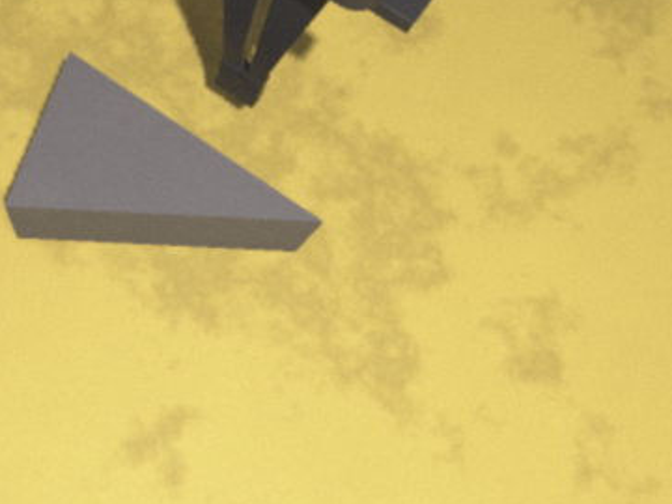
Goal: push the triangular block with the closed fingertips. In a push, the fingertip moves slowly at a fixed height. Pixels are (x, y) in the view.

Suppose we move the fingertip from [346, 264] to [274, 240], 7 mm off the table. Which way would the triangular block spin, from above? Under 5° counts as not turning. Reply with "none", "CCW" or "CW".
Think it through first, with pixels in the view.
In the view, it goes mostly left.
The center of mass is at [129, 177]. Projected to the push's height, it's at [128, 189].
The push's line passes through the center of mass.
Pushing left, through the center of mass, slides it with almost no turn.
Answer: none
